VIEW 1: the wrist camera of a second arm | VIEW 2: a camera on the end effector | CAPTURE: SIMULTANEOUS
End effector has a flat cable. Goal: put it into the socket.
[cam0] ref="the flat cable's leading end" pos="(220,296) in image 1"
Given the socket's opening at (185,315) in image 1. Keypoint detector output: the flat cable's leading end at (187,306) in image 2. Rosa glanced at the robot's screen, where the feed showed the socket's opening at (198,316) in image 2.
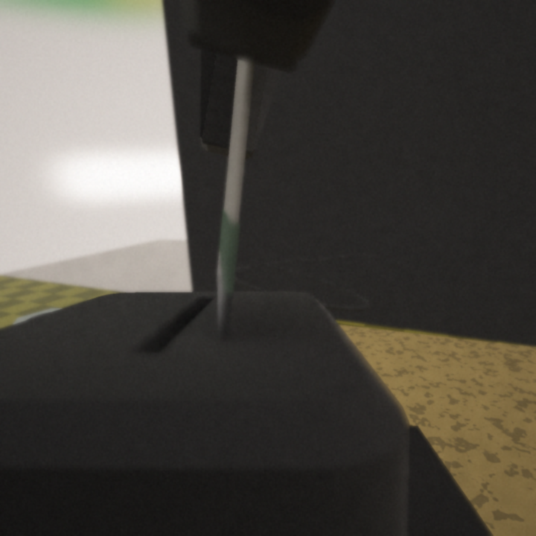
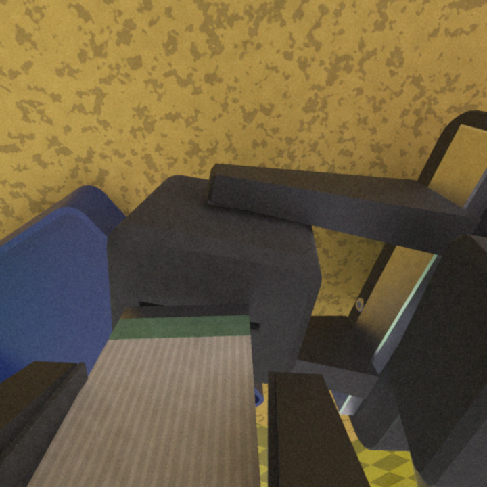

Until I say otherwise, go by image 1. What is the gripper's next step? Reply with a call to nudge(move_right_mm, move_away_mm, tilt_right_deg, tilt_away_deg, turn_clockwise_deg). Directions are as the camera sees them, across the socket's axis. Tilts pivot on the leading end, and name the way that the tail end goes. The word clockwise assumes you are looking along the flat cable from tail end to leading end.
nudge(-4.1, -1.5, -6, 7, 10)
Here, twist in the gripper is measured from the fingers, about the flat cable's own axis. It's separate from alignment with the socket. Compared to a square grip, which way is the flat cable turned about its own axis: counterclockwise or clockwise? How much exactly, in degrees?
0 deg
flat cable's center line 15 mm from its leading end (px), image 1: (233,169)
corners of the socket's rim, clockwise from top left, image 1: (131,352), (200,296), (213,296), (157,352)
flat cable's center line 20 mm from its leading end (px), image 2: (169,382)
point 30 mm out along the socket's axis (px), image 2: (148,467)
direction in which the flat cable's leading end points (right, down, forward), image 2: [-0.02, -0.37, 0.93]
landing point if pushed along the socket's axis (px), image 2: (189,301)
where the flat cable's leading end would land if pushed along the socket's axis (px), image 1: (221,311)
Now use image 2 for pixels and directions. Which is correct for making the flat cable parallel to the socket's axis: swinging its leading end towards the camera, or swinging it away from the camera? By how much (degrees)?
8 deg towards
